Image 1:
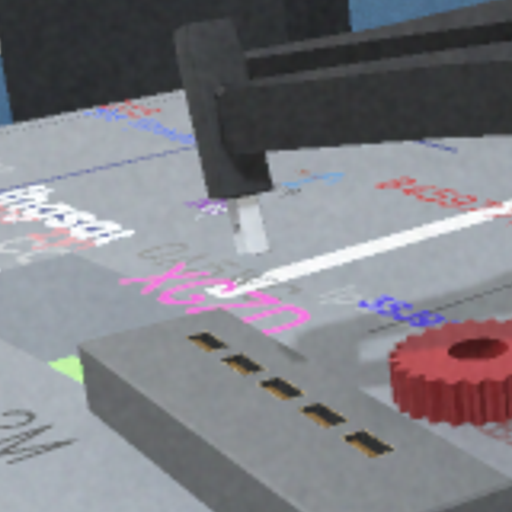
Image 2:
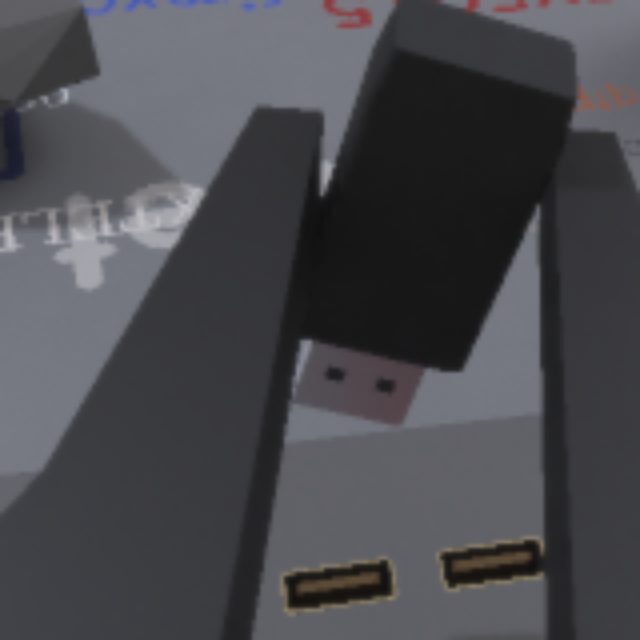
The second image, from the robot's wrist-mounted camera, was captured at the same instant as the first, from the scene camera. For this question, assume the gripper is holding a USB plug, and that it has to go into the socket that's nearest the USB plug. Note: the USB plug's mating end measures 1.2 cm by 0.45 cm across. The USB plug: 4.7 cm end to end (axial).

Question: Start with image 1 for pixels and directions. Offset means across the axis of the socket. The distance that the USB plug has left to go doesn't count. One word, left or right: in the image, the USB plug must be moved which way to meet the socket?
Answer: right
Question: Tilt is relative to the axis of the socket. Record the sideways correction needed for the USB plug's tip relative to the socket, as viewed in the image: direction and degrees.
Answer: Left, 5°
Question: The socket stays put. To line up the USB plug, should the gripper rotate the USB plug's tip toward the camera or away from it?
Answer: Rotate the tip 13° away from the camera.
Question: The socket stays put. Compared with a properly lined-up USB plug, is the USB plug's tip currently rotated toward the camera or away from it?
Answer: The tip is rotated 13° toward the camera.
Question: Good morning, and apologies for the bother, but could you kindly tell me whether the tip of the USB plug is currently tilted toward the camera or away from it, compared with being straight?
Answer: Toward
